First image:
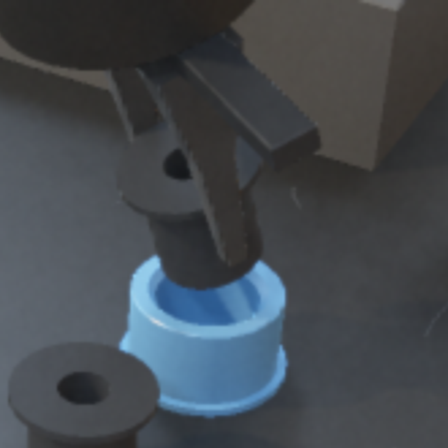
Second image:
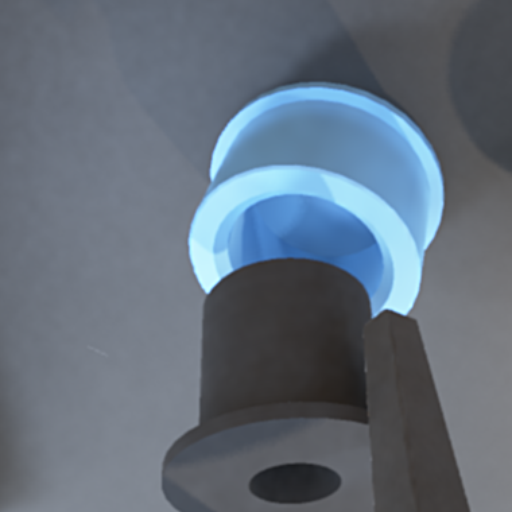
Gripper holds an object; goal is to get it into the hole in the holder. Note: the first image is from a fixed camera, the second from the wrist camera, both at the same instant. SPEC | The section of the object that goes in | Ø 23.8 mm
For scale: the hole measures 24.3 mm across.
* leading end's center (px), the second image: (287, 312)
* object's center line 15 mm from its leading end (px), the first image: (198, 202)
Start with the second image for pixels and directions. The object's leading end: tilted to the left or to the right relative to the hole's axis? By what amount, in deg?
15.8° left
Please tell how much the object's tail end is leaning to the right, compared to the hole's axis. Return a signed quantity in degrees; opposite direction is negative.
15.8
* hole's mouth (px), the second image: (302, 267)
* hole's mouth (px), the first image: (208, 289)
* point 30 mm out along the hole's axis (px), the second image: (255, 419)
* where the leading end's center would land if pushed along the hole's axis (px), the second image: (301, 268)
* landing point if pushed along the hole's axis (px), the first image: (208, 289)
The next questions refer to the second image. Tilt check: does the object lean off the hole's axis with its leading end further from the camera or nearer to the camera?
nearer
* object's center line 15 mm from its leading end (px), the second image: (291, 404)
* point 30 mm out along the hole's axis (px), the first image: (218, 176)
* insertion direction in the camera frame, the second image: [0.18, -0.66, 0.73]
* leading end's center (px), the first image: (211, 252)
